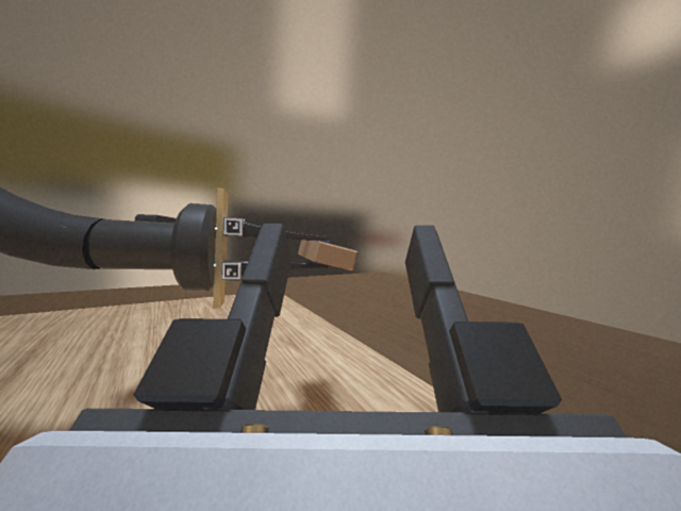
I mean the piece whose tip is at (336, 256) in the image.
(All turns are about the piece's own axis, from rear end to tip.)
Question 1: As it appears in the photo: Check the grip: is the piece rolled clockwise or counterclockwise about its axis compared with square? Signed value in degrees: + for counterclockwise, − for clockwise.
-12

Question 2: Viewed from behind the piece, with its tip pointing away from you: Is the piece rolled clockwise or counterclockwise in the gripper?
Counterclockwise
